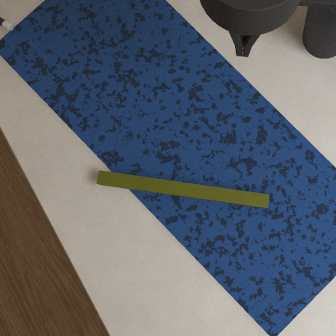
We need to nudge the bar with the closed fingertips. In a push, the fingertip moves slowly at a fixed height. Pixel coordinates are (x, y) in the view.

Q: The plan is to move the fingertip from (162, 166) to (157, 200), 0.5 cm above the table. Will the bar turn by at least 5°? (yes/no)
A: yes
